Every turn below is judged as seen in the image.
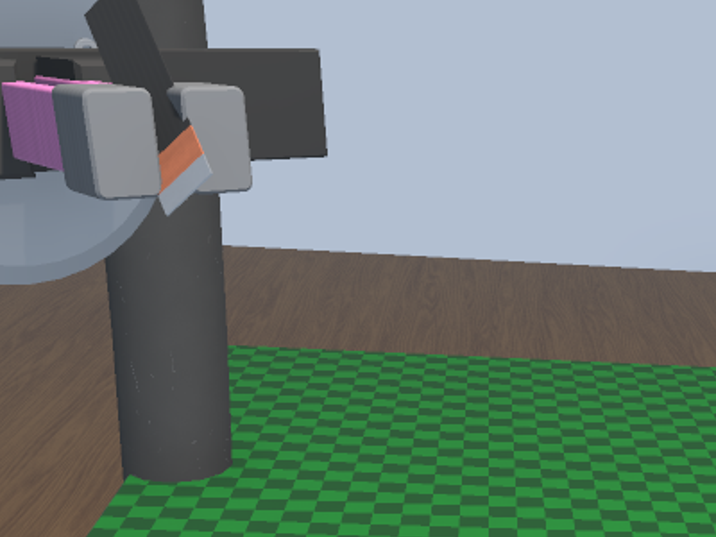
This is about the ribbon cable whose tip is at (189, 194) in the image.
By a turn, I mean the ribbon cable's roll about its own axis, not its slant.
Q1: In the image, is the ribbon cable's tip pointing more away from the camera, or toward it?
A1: toward

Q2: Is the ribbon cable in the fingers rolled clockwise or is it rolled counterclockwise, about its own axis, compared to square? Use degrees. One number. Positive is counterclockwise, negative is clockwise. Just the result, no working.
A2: -32
